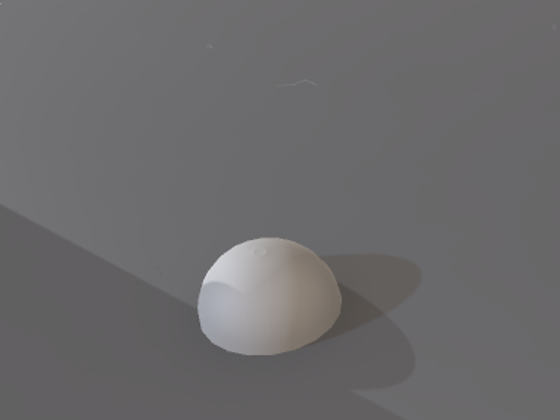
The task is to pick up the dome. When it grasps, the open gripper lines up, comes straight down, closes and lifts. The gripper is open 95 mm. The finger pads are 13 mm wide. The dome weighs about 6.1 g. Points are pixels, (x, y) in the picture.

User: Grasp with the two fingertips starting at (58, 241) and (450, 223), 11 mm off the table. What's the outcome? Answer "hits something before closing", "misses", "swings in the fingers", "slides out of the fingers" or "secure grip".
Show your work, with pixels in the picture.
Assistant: Way in: clear.
The fingers overlap it by 3 mm from their tips.
They meet a corner or a slope.
That's too steep for friction to hold.
Answer: slides out of the fingers
